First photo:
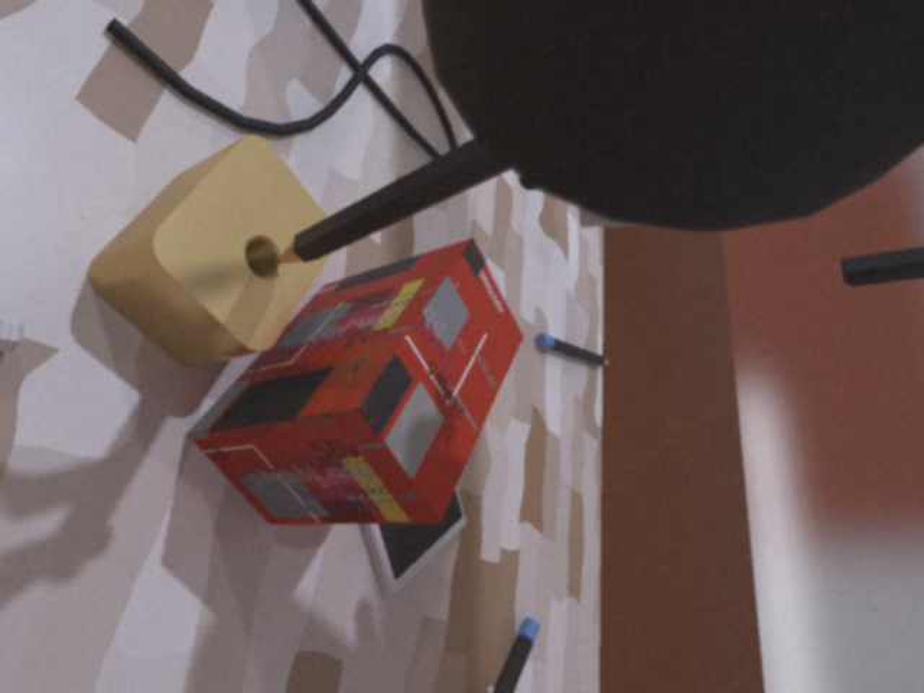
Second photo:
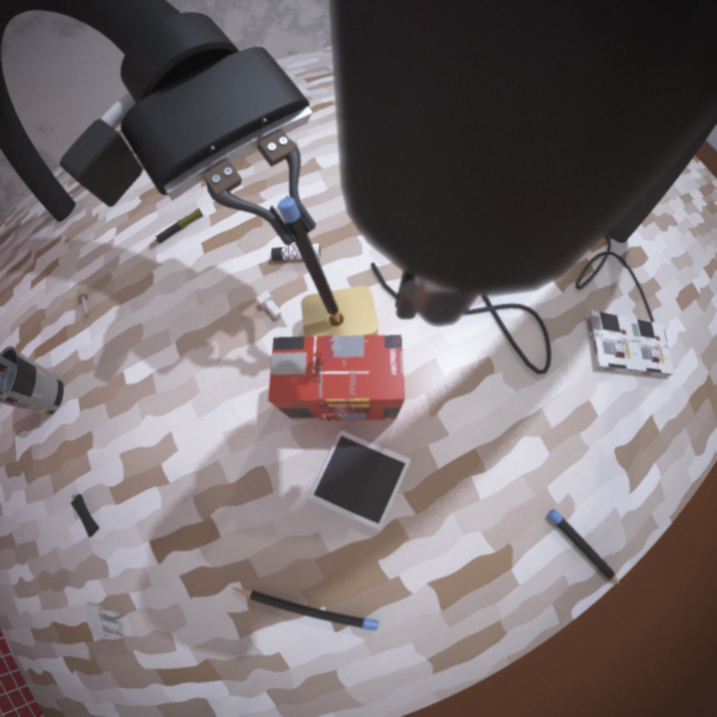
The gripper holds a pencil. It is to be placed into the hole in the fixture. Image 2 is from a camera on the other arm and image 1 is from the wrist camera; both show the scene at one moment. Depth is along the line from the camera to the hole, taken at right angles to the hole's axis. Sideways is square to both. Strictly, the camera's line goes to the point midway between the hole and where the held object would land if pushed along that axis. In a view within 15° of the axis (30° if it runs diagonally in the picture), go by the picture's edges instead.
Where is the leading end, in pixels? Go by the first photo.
[276, 262]
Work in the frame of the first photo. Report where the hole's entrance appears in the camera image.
[264, 258]
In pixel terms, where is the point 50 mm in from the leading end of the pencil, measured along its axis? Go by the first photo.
[373, 214]
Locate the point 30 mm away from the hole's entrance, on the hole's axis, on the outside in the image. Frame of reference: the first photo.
[334, 231]
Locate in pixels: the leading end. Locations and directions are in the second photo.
[338, 322]
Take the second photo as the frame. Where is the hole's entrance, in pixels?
[335, 318]
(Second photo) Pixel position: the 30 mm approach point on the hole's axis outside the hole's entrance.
[332, 300]
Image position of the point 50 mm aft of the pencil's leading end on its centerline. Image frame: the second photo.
[321, 284]
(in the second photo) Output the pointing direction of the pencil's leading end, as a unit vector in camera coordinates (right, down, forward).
[0.19, 0.44, 0.88]
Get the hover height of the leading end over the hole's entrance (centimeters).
0.0 cm
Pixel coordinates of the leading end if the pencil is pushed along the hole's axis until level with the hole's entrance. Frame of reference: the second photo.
[338, 322]
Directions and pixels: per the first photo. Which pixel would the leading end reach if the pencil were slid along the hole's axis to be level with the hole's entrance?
[275, 262]
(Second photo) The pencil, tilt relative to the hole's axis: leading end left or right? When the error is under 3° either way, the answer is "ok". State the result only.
Right
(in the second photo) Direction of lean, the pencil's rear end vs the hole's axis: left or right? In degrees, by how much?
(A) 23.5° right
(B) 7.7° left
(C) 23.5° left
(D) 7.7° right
B
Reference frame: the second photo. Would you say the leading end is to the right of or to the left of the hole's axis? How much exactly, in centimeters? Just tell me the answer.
Right, 0.2 cm
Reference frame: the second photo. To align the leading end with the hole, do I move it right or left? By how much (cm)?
Left, 0.2 cm
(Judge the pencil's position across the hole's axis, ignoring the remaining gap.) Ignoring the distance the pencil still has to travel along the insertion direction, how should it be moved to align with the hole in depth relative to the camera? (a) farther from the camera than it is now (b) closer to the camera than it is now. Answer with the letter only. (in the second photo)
a
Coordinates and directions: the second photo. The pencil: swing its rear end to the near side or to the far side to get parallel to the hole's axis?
Near side
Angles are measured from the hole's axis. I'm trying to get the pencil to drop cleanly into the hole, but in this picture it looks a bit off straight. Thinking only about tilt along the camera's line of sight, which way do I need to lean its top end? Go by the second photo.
Toward the camera
